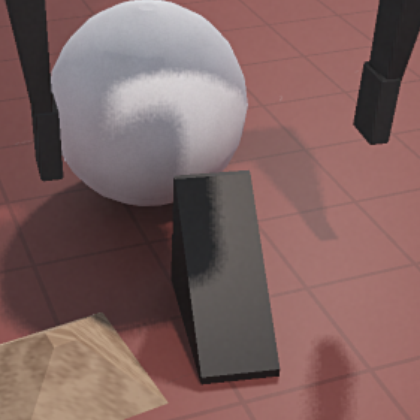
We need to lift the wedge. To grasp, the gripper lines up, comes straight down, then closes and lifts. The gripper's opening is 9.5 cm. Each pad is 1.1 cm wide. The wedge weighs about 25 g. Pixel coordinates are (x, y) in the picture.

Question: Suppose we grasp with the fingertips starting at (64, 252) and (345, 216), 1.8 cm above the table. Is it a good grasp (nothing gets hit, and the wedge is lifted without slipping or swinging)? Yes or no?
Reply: Yes
